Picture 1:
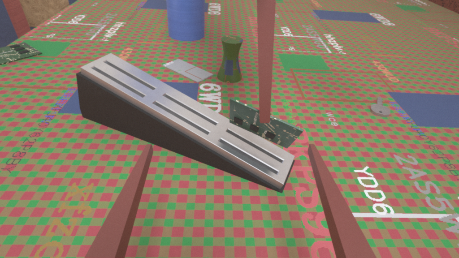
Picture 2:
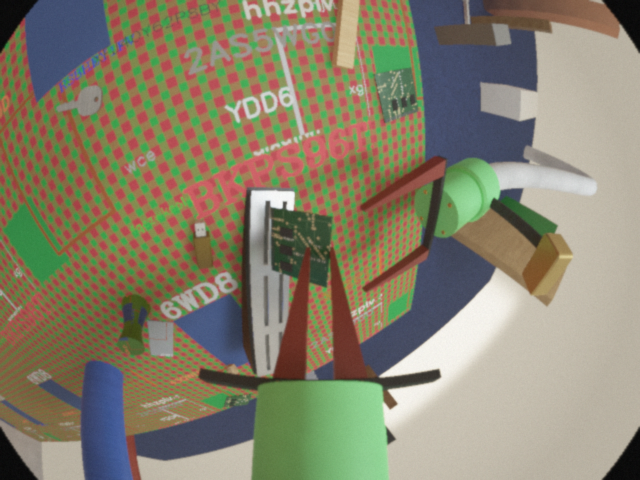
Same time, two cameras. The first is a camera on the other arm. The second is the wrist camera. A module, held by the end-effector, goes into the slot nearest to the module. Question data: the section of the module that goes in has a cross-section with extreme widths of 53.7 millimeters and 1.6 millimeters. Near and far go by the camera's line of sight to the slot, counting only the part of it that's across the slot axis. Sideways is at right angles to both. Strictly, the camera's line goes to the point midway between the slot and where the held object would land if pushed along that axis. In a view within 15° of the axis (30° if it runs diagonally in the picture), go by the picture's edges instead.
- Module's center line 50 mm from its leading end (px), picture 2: x=327, y=253
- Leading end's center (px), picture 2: x=271, y=239
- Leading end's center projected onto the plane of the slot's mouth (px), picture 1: x=253, y=144
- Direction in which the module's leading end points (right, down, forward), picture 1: [-0.01, 0.26, 0.97]
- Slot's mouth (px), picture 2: x=266, y=233
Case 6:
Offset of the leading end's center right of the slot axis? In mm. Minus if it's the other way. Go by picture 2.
-0.3
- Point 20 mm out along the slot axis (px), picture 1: x=263, y=129
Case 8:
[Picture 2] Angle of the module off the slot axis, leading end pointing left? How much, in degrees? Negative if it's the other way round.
+33.1
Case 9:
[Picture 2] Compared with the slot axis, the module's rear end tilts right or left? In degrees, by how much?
Right, 33.1°
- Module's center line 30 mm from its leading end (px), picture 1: x=262, y=124
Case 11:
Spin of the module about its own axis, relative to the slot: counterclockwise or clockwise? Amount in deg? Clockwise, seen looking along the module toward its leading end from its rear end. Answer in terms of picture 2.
Counterclockwise, 4.7°
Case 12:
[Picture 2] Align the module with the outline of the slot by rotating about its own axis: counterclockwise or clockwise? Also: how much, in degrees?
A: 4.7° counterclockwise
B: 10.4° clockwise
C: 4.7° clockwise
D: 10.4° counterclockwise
C
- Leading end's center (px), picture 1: x=258, y=134
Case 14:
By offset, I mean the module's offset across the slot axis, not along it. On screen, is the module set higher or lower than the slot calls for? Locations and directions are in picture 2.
lower
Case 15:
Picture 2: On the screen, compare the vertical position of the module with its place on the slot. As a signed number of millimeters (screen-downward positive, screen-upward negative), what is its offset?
+1.7 mm
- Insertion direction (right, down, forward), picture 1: [-0.29, 0.67, 0.68]
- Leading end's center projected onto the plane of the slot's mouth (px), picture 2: x=266, y=235
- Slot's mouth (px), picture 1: x=254, y=145
